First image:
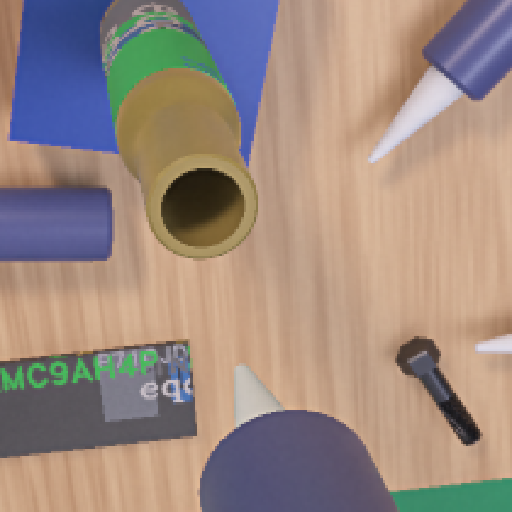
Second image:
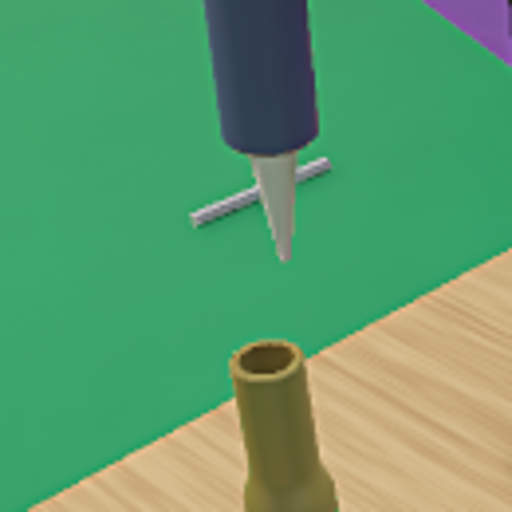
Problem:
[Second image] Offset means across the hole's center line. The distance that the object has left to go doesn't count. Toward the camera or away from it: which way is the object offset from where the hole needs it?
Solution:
Toward
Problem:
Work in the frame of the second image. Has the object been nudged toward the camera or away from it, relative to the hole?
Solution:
Toward it
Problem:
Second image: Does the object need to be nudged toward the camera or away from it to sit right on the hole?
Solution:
Away from it
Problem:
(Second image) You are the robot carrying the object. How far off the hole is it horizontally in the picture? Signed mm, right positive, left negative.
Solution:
+5.7 mm
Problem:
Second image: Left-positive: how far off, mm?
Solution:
-5.7 mm
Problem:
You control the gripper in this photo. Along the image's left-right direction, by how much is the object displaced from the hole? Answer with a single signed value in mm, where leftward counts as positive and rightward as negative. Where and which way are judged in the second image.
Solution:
-5.7 mm
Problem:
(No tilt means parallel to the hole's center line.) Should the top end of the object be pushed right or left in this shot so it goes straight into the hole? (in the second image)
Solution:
Left.
